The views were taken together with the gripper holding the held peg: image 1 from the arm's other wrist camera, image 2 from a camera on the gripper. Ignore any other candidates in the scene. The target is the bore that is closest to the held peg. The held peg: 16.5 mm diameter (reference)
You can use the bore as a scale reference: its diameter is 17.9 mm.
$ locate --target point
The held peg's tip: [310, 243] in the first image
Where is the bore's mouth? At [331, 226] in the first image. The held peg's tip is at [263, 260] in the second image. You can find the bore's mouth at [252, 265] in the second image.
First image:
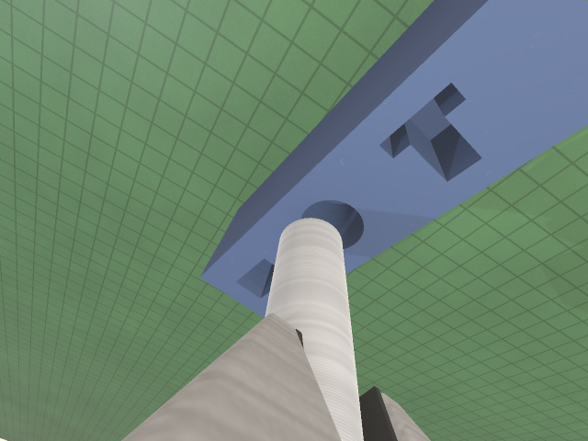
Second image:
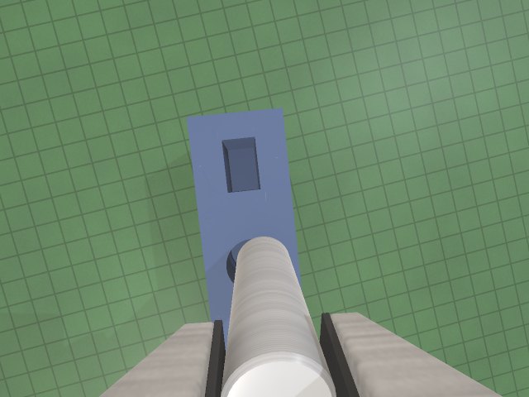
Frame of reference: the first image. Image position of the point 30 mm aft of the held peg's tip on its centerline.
[306, 338]
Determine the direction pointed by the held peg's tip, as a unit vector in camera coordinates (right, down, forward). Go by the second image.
[-0.05, -0.19, 0.98]
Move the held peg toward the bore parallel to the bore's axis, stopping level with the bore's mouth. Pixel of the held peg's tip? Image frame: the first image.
[314, 224]
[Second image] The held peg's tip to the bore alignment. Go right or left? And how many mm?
left, 3 mm
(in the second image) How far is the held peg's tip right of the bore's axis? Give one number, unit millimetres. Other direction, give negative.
+3
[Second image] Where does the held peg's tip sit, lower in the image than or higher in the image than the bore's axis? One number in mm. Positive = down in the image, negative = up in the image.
-4
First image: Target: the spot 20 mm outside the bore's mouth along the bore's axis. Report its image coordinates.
[324, 279]
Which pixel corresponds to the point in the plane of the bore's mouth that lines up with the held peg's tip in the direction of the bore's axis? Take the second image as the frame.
[262, 254]
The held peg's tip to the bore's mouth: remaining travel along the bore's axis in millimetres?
8 mm
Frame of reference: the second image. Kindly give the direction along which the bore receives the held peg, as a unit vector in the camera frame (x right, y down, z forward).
[-0.05, -0.04, 1.00]
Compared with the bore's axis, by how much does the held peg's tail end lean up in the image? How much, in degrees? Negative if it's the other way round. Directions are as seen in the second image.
-8.8
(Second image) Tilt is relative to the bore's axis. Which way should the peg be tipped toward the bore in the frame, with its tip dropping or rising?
dropping
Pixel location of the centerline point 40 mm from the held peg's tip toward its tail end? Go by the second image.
[273, 354]
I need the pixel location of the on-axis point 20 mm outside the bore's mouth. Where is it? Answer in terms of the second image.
[253, 285]
